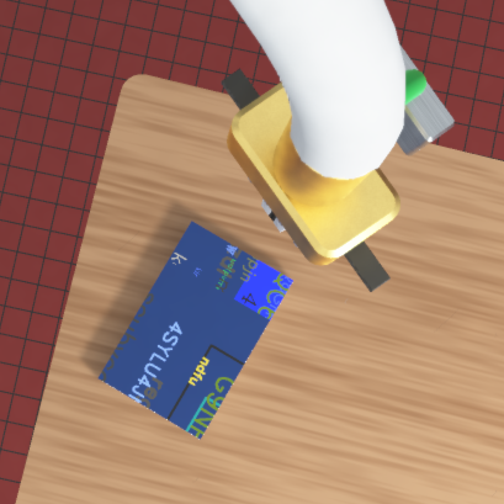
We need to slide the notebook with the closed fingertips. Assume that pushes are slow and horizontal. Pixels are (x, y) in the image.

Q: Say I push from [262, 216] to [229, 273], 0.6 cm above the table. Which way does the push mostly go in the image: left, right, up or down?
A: down

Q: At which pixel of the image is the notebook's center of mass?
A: [195, 329]

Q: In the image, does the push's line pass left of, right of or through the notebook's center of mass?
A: Through it

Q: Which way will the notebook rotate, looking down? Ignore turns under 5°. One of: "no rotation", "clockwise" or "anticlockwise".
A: no rotation
